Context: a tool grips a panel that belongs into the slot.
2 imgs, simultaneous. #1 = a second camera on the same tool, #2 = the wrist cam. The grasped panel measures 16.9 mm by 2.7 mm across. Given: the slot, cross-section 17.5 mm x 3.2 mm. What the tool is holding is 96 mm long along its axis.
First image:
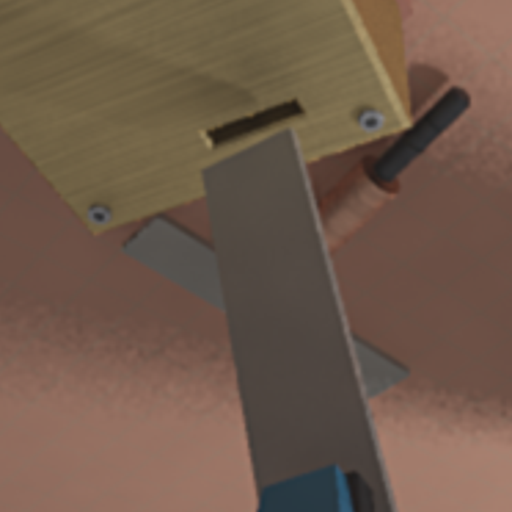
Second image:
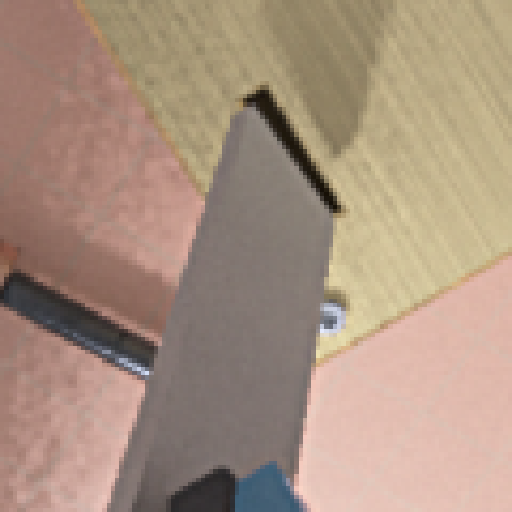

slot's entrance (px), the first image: (253, 124)
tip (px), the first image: (248, 152)
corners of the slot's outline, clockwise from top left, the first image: (203, 133), (295, 100), (303, 115), (212, 147)
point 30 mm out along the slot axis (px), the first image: (239, 248)
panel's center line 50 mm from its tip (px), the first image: (307, 418)
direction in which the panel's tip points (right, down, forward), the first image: [-0.23, -0.75, 0.62]
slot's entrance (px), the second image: (293, 156)
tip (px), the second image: (285, 167)
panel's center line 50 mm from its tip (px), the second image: (221, 448)
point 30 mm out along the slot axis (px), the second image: (292, 228)
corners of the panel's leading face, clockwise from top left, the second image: (232, 114), (252, 103), (335, 219), (316, 229)
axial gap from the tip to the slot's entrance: 6 mm
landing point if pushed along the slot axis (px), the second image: (285, 154)
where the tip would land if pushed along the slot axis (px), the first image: (251, 128)
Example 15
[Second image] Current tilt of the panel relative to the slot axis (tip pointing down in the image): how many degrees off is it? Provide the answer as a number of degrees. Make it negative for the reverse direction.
-13
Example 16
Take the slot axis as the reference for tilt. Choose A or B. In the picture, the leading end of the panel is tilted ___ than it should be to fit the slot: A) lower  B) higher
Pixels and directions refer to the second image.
B
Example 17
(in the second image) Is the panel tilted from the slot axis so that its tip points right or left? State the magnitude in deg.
right, 5°
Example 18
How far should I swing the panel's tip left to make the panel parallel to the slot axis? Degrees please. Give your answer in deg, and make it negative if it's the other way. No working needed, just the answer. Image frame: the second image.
5
